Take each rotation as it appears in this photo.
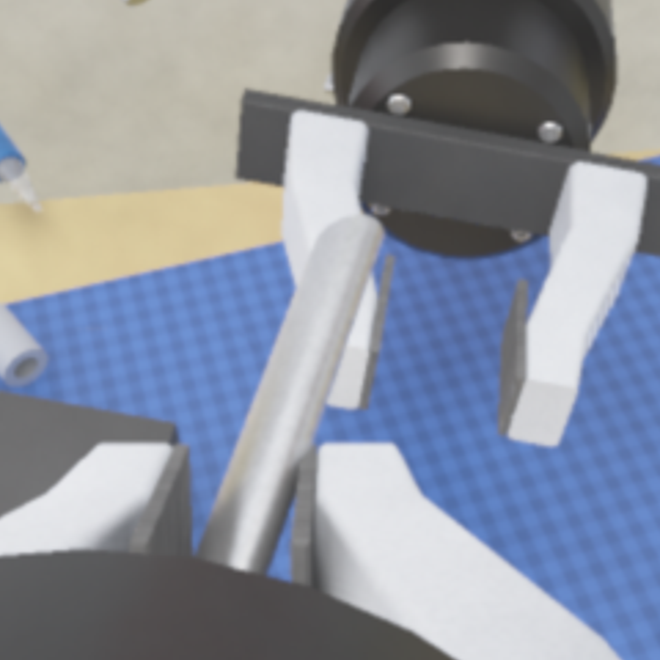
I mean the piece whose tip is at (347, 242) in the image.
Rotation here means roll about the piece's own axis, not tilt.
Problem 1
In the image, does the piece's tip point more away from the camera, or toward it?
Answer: away

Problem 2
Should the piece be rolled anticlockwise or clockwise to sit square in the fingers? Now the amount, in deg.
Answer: anticlockwise, 29°
